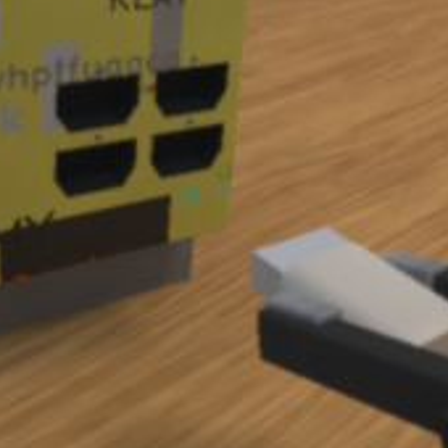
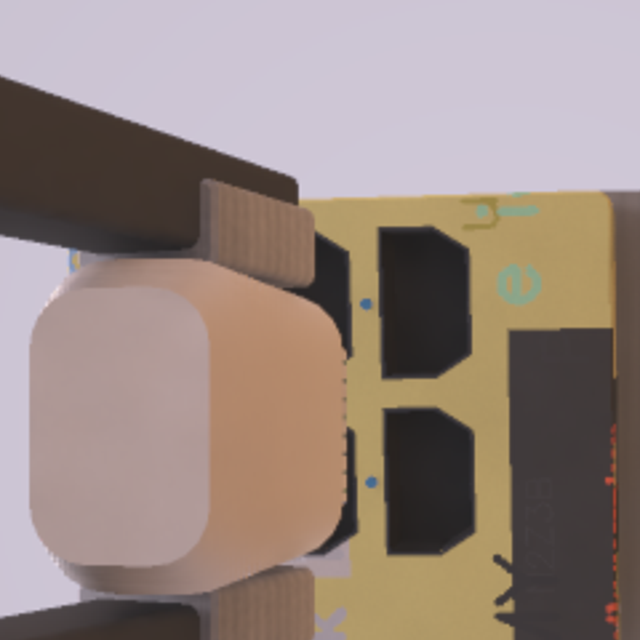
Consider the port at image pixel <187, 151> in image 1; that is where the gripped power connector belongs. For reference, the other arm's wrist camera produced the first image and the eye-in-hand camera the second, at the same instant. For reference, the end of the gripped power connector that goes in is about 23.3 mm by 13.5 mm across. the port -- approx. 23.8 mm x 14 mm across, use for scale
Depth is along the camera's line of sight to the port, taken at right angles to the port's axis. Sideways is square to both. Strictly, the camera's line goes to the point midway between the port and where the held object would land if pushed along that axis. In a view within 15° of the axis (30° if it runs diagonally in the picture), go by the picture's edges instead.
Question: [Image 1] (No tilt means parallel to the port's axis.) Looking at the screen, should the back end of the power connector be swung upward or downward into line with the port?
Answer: downward

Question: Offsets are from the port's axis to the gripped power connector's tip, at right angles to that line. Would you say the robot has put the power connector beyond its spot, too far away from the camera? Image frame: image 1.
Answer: No

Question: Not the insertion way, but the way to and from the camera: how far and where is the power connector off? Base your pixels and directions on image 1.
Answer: 12.6 mm too close to the camera

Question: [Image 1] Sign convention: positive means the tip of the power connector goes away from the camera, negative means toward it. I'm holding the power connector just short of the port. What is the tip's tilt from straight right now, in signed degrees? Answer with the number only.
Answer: -4.2
